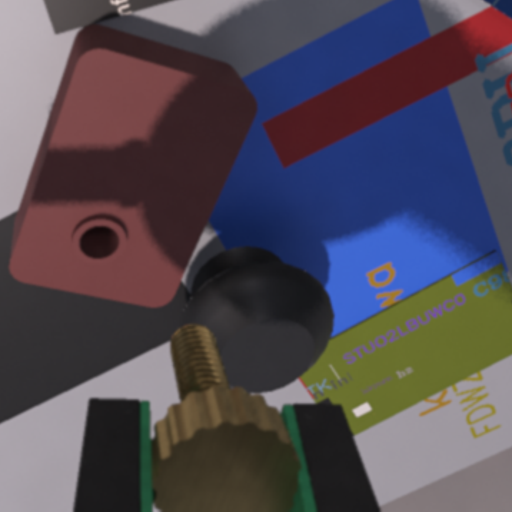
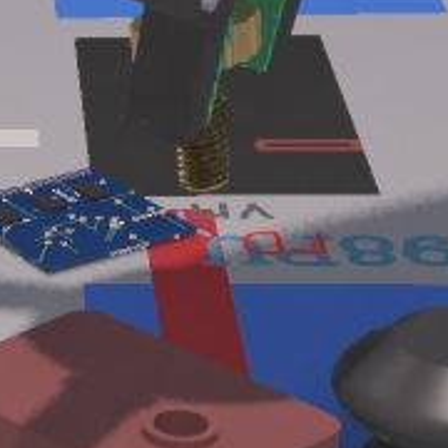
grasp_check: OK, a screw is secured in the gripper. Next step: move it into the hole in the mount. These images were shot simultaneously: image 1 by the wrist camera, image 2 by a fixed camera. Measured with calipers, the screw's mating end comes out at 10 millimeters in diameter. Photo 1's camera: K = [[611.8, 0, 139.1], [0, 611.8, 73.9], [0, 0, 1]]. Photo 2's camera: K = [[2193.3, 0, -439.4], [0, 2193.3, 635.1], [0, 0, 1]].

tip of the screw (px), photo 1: (192, 343)
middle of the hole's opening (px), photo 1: (99, 242)
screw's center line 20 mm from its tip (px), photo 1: (210, 416)
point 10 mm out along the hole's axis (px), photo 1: (101, 266)
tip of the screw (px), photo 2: (204, 182)
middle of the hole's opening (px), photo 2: (180, 423)
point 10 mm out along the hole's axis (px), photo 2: (185, 379)
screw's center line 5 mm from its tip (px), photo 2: (203, 159)
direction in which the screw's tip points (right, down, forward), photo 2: [0.21, 0.84, 0.50]
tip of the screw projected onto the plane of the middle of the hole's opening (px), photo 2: (183, 380)
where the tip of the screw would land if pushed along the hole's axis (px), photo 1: (160, 218)
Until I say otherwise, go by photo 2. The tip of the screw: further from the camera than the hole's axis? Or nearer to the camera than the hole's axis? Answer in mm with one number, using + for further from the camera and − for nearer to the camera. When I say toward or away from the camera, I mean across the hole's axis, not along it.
18
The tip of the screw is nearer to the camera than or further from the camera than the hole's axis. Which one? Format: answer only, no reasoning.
further
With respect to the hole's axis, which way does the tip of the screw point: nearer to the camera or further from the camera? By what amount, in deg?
nearer, 1°
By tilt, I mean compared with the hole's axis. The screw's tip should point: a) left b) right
a
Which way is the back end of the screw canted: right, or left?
It's canted left.
